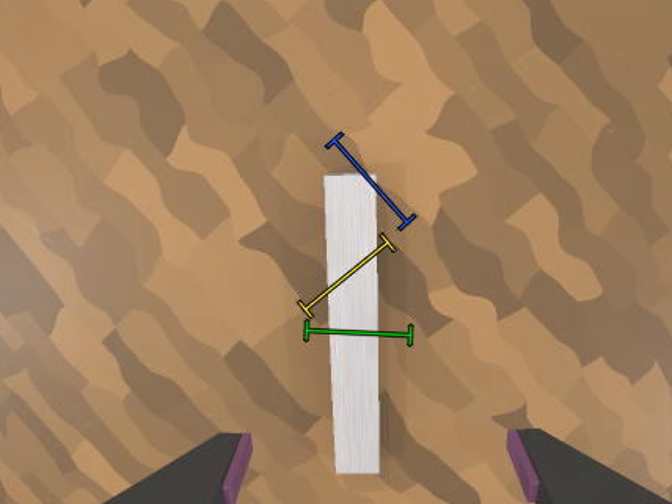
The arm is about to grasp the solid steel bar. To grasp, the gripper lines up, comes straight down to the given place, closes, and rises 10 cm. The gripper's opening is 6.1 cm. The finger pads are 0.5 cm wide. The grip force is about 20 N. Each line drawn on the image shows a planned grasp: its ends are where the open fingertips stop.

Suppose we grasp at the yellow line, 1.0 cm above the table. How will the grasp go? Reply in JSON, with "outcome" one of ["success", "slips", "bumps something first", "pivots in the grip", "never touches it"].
{"outcome": "pivots in the grip"}
